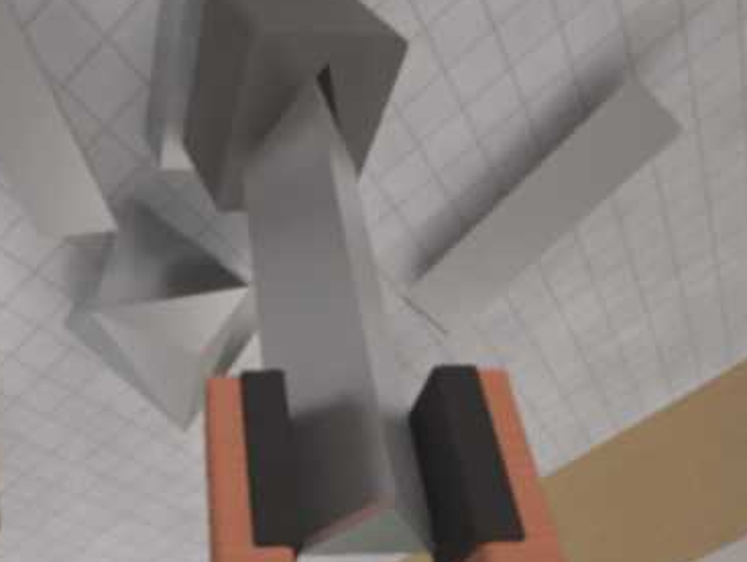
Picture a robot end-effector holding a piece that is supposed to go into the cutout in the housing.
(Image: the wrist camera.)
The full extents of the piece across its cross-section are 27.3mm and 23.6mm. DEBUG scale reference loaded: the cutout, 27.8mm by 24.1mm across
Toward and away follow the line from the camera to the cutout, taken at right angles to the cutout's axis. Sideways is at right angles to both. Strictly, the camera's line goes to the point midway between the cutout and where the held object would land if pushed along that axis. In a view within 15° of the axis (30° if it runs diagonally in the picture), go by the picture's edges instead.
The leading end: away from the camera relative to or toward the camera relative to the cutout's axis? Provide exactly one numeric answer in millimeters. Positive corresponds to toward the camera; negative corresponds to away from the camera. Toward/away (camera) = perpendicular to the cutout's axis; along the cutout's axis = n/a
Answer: 5.1
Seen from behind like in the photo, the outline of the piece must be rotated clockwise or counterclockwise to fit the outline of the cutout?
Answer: clockwise
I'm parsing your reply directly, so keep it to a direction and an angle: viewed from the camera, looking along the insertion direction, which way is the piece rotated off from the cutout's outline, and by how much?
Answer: counterclockwise 11°
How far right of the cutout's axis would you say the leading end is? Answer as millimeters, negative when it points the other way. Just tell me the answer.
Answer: -1.6
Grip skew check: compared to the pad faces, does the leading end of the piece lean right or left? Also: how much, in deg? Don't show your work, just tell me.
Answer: 0°
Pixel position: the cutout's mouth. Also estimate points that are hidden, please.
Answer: (307, 131)
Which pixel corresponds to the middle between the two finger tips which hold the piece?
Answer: (346, 397)
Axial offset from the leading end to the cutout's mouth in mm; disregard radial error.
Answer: 6.8 mm
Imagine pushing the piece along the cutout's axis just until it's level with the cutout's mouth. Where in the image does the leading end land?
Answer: (291, 122)
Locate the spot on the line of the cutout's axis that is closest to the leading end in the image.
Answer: (318, 145)
